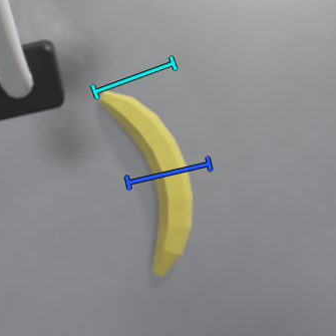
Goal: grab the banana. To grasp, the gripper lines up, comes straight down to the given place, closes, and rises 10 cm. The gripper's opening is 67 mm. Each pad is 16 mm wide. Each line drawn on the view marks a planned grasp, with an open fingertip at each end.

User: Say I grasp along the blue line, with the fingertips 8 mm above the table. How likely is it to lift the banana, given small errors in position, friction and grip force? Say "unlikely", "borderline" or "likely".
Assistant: likely
